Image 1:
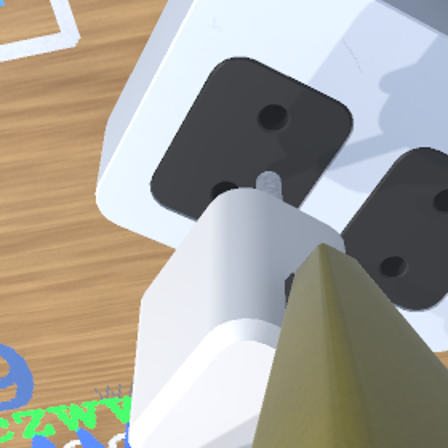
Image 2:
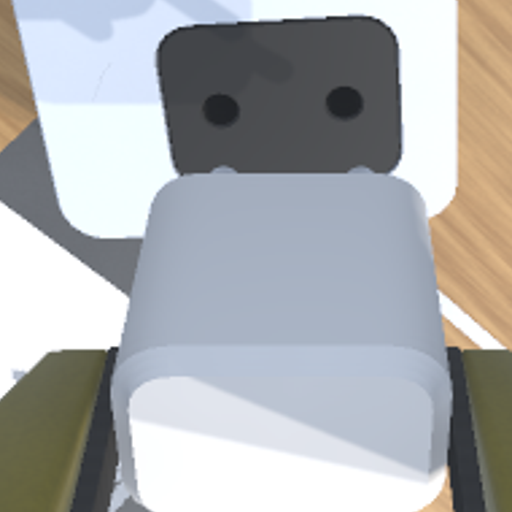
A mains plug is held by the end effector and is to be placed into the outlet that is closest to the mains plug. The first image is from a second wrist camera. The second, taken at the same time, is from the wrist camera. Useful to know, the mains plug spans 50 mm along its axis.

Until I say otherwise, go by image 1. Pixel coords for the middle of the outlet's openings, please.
(249, 157)
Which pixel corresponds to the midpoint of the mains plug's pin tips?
(239, 218)
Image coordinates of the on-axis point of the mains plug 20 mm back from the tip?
(240, 290)
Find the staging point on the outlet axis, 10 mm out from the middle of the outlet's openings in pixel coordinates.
(250, 188)
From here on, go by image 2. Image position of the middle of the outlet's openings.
(281, 107)
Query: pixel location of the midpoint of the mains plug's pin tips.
(292, 177)
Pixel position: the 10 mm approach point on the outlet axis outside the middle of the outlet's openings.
(279, 142)
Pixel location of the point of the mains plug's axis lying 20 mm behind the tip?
(289, 267)
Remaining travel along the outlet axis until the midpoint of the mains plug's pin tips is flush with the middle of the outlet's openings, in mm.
18 mm
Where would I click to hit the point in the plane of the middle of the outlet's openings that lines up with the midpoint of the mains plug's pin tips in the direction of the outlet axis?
(294, 113)
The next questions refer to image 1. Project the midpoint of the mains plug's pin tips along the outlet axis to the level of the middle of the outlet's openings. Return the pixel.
(238, 162)
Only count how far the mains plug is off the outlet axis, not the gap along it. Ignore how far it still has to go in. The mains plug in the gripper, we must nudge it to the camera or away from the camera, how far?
To the camera, 1 mm.
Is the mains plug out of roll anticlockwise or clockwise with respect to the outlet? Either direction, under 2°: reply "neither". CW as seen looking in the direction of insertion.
Clockwise
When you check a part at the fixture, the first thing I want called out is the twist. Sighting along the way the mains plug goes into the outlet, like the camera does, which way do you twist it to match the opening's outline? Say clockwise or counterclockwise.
counterclockwise
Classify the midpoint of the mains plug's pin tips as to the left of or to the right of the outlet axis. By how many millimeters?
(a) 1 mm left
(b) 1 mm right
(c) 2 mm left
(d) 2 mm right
c
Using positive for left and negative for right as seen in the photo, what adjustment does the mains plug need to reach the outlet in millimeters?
-2 mm
